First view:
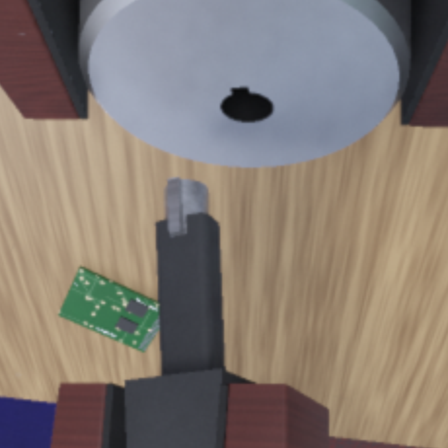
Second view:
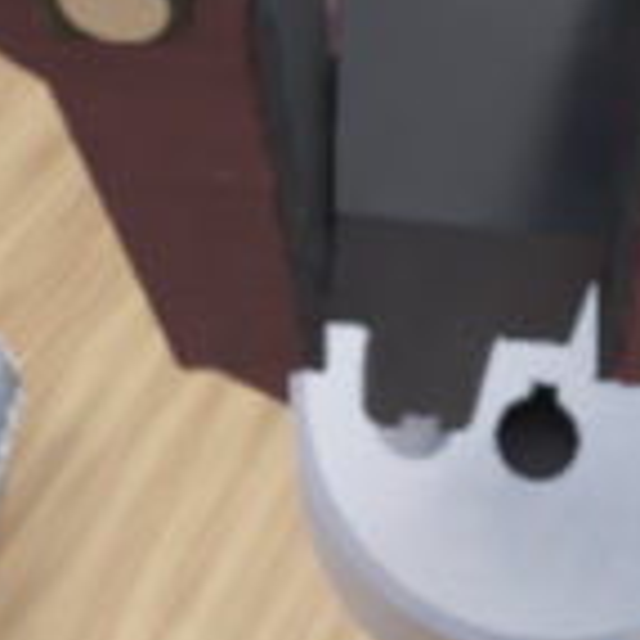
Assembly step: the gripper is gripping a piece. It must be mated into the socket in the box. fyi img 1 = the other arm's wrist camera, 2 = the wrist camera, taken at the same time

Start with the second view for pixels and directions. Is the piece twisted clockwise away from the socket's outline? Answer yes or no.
No

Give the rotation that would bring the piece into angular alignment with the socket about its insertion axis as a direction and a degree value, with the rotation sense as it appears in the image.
clockwise 8 deg

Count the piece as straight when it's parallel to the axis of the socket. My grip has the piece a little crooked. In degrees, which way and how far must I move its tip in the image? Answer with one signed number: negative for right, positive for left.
-3°

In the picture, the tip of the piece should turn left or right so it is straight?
right

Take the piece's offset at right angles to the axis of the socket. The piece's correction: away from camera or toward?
Away from the camera.

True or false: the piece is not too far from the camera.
True

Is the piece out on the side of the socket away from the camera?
No

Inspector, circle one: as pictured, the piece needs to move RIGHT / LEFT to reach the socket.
Right

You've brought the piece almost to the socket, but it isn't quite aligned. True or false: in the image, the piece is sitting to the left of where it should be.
True

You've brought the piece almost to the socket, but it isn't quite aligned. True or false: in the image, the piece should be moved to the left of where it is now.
False

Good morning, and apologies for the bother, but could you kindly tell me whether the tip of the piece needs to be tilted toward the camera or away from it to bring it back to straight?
Toward

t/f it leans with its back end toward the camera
true
